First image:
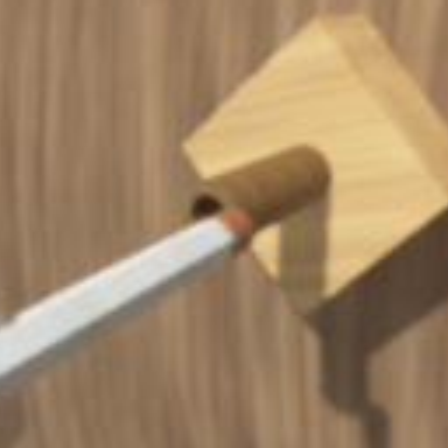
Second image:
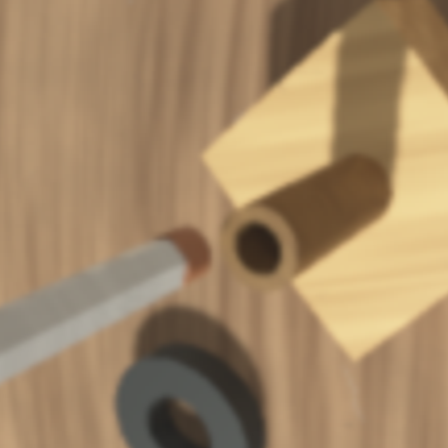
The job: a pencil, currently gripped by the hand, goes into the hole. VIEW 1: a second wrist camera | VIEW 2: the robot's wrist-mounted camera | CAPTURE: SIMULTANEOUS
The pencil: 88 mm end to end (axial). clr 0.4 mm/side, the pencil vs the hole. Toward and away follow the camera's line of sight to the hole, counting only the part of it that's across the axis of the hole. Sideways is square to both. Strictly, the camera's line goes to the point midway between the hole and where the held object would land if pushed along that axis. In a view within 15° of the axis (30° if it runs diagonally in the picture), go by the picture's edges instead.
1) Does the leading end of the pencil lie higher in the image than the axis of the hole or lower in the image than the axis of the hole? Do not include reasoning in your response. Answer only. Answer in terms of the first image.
lower
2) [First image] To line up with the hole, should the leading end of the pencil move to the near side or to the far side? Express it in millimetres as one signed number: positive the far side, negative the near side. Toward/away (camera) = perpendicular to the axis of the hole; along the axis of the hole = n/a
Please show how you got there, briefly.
The first image: leading end at (238, 228), hole at (209, 217)
The second image: leading end at (193, 250), hole at (257, 248)
Let g be the gap along the axis, d the offset away from the first image's camera, and s the offset downward in the first image
s ≈ 4.4 mm
In the first image it looks -4.6 mm out along the axis: 0.62 g + 0.79 d - 0.02 s = -4.6
In the second image it looks 10.0 mm out along the axis: 0.56 g - 0.82 d - 0.07 s = 10.0
Solving: g = 4.7 mm, d = -9.4 mm
So: 9.4
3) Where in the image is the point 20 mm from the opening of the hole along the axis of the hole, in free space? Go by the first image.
(152, 243)
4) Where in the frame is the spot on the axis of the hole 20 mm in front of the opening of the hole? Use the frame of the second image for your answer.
(196, 284)
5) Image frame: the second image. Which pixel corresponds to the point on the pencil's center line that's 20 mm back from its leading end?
(125, 283)
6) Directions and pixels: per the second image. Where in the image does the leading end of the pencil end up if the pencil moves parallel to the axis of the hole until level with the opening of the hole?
(207, 243)
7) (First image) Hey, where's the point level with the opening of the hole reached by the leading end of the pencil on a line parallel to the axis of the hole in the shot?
(249, 222)
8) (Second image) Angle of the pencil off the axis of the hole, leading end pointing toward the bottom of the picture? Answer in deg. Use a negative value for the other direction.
1
